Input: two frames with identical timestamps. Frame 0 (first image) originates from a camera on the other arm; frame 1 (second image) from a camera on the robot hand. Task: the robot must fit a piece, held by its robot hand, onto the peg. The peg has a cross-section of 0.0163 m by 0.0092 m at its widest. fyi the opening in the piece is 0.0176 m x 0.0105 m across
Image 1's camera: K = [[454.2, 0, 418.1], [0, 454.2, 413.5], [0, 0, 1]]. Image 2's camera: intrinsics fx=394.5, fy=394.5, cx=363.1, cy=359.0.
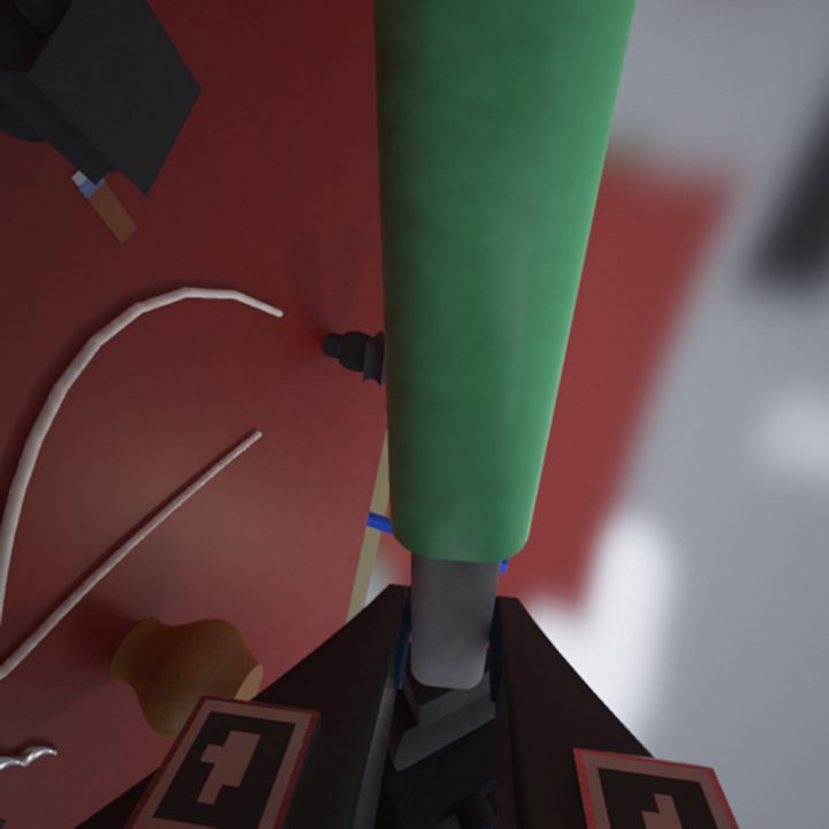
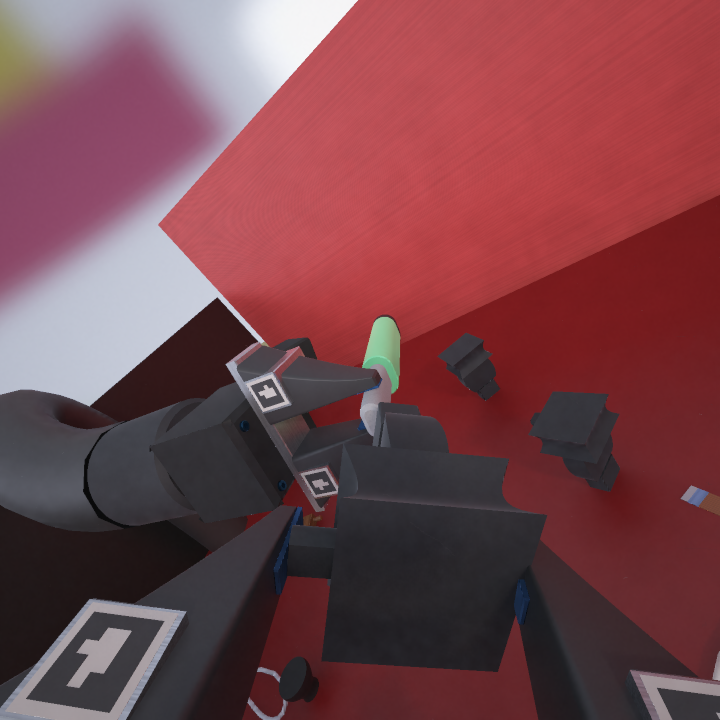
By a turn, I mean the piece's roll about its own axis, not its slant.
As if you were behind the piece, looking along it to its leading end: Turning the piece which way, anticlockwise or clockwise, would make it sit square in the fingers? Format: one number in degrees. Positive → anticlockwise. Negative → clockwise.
5.9
